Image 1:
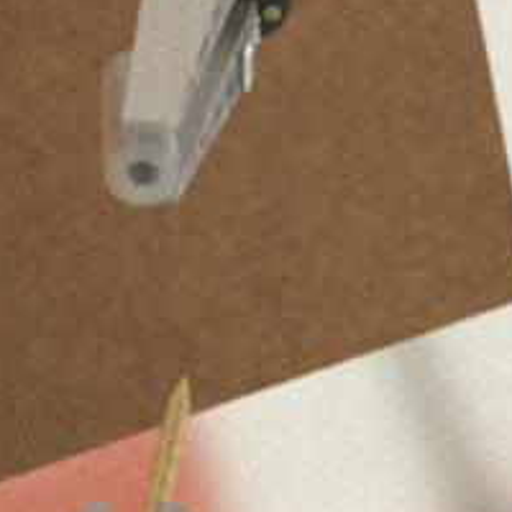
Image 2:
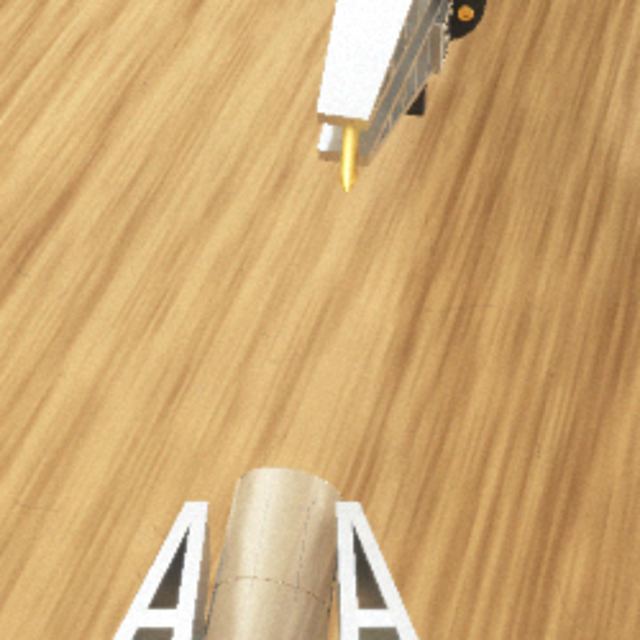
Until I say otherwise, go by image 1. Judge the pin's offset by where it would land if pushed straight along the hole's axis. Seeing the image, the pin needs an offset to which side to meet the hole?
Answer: The left

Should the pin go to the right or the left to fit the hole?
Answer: It should go to the left.

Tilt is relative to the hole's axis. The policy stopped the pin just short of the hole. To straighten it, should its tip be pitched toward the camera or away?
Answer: Its tip should be pitched away from the camera.

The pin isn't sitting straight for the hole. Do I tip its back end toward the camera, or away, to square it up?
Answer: Toward

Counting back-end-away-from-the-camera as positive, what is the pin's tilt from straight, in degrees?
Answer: 4 degrees

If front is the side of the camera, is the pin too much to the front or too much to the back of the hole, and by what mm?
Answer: Too much to the front, 1.2 mm.

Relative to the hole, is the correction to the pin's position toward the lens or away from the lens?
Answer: Away from the lens

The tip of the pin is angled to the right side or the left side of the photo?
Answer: It is angled to the right side.

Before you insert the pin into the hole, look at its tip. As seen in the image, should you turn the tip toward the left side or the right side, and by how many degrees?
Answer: The left side, 16 degrees

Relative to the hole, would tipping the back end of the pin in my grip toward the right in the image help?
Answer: Yes
